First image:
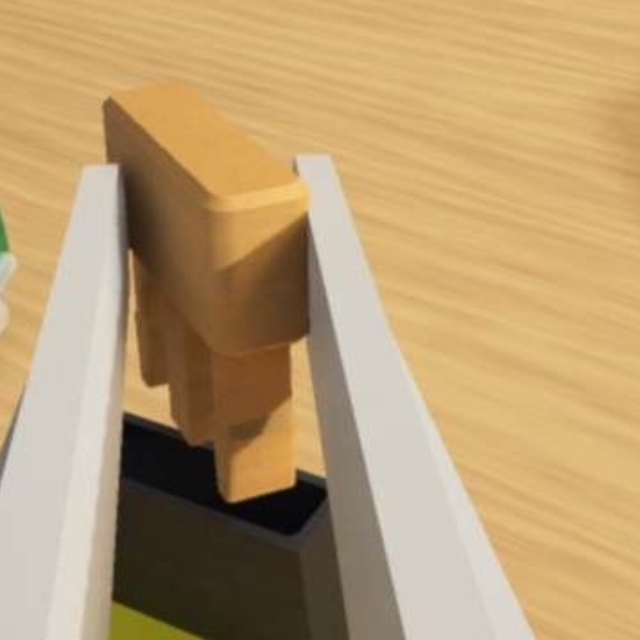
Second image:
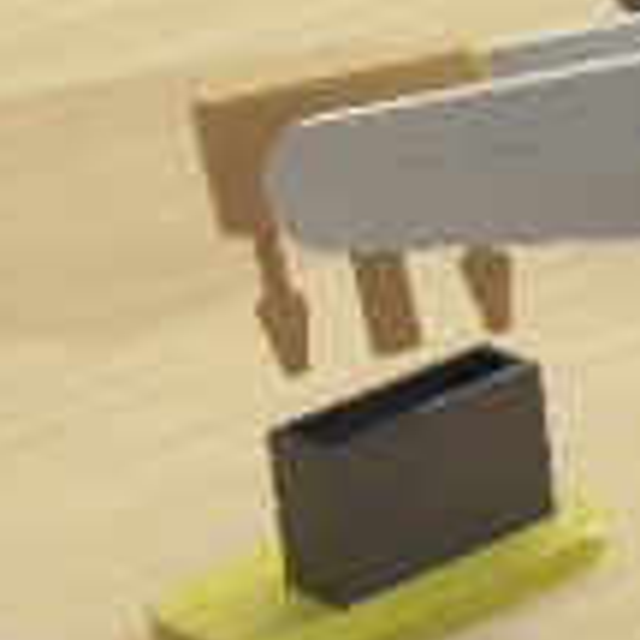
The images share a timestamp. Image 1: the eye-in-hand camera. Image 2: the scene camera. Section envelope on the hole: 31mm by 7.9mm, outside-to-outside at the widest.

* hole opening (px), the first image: [191, 471]
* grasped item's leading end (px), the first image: [212, 427]
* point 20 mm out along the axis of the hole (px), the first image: [162, 322]
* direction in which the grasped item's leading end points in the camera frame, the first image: [0.03, 0.92, 0.40]
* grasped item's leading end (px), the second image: [397, 346]
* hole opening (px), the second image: [404, 395]
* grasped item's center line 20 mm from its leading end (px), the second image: [360, 182]
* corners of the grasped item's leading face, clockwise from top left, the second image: [281, 363], [507, 314], [513, 330], [284, 379]
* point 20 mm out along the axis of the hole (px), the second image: [385, 235]
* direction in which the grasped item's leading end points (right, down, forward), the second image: [0.15, 0.90, 0.41]
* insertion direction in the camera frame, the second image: [0.04, 0.86, 0.51]
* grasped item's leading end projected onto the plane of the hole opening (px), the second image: [401, 384]
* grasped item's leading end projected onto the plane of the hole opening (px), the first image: [218, 460]

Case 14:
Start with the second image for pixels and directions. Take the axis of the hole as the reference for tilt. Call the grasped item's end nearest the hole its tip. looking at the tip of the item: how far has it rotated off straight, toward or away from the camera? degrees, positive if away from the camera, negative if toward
-7.3°

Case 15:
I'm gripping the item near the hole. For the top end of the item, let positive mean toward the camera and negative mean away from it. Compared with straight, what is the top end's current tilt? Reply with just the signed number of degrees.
-7.3

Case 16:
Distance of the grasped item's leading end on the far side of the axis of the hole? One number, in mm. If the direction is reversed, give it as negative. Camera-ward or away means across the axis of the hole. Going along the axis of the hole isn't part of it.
3.3

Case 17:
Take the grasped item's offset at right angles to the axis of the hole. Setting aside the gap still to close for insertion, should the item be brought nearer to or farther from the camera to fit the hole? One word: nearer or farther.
nearer

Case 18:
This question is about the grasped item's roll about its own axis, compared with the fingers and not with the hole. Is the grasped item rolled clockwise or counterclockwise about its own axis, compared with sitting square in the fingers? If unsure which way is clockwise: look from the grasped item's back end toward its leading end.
counterclockwise

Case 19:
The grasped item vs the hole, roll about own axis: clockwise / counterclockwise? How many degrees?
34.5° clockwise

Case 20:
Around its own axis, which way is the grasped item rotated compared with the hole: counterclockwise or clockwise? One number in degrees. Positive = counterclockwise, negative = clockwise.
-34.5

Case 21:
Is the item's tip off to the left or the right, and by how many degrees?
The right, 5.7°

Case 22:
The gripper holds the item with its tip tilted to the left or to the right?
The tip is tilted to the right.
